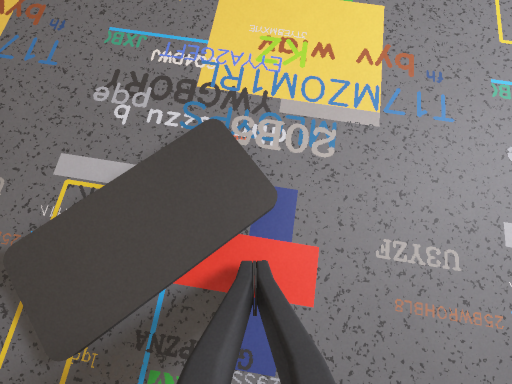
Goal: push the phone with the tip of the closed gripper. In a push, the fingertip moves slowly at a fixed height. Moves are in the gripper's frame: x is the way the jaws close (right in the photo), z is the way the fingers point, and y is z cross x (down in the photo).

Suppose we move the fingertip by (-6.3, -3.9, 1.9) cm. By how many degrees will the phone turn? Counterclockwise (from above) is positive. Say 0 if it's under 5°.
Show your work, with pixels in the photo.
The push goes from (254, 273) to (154, 203).
In the photo, it goes mostly left.
The center of mass is at (148, 226).
The push's line passes above the center of mass.
Pushing left, above the center of mass, turns it counterclockwise.
Answer: 24

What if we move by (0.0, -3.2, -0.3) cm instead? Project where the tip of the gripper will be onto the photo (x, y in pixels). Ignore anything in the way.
(254, 223)

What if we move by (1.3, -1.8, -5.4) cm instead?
(290, 301)

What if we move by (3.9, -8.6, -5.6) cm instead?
(376, 110)

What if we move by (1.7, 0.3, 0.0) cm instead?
(282, 278)
